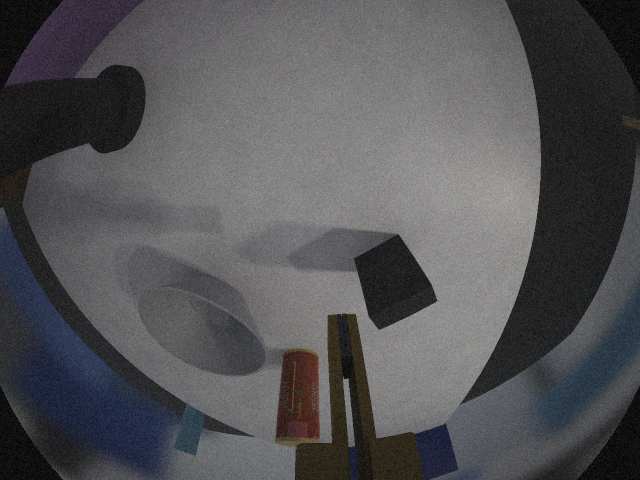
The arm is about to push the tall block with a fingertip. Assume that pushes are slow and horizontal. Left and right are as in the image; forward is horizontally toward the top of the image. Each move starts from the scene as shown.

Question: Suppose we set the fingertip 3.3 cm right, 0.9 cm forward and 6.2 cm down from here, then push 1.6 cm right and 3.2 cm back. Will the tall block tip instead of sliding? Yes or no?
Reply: Yes

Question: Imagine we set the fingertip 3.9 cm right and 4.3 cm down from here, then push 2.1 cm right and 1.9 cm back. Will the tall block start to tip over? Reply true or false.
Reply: true

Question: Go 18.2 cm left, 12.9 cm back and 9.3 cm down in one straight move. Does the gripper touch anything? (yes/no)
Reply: yes
